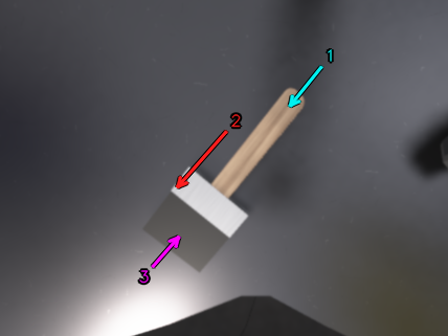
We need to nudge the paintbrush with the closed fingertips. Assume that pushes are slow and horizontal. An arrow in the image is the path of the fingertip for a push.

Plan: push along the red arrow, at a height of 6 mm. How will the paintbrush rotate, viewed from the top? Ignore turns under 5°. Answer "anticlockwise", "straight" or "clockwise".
anticlockwise
